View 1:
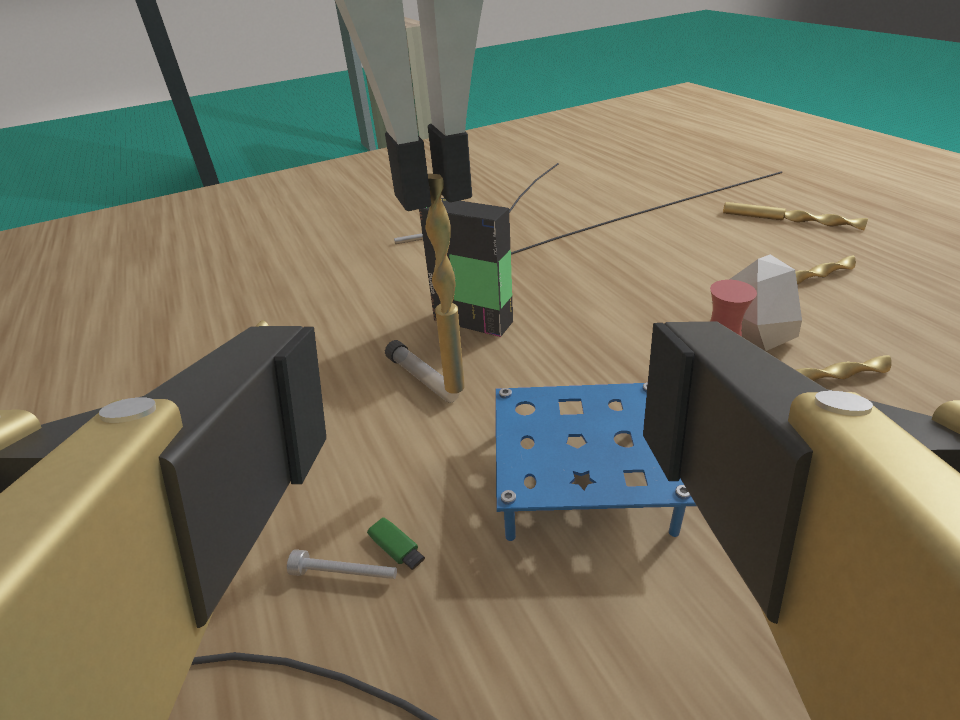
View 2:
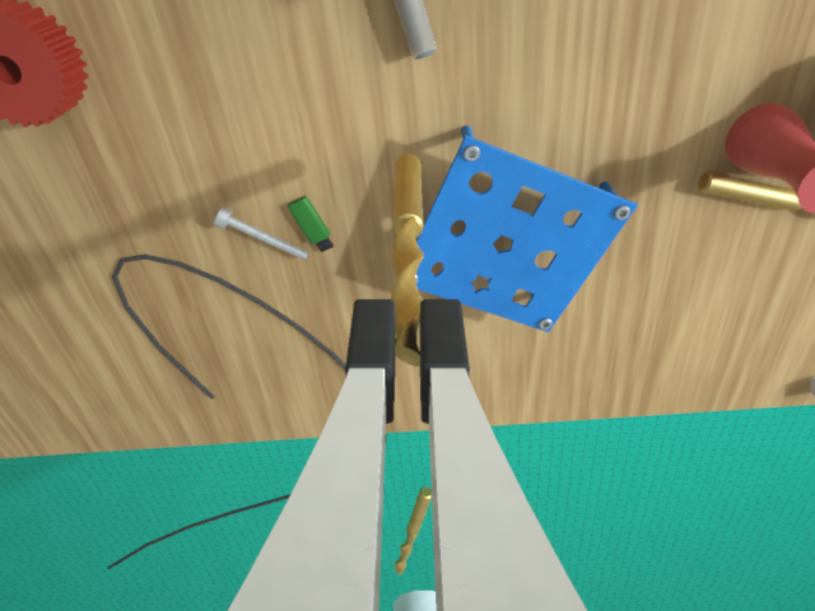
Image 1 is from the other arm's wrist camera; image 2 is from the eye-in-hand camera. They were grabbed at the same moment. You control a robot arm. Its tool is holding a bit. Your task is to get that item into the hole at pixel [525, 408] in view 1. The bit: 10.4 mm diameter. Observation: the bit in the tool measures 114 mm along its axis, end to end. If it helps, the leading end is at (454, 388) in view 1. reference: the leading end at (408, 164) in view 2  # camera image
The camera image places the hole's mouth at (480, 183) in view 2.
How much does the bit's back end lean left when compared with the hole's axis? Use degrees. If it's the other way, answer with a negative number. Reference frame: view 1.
-1
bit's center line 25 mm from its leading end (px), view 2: (408, 192)
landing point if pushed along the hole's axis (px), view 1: (457, 408)
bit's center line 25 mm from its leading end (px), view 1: (450, 350)
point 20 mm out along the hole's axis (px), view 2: (486, 203)
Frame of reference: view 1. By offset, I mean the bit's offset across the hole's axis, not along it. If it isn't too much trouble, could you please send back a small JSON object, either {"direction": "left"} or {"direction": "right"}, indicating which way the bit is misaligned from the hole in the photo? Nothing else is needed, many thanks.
{"direction": "left"}
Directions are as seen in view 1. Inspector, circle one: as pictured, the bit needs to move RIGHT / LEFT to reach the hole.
Right
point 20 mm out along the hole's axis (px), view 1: (524, 379)
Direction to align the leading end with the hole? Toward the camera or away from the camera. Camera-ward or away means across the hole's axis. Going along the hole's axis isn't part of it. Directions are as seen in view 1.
toward
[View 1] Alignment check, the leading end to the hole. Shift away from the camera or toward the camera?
toward
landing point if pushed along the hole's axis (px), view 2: (408, 151)
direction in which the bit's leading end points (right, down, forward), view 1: [0.05, 0.76, 0.65]
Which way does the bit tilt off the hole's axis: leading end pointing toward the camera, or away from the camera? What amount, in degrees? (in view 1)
3° away
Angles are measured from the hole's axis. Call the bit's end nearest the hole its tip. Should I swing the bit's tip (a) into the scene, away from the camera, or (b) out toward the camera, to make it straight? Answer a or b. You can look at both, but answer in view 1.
b
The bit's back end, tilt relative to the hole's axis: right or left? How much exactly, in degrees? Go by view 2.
0°
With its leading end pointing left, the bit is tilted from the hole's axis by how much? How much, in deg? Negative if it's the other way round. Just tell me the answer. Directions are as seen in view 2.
0
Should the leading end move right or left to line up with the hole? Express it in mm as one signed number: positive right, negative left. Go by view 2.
29.9
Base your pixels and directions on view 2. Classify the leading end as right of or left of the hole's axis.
left
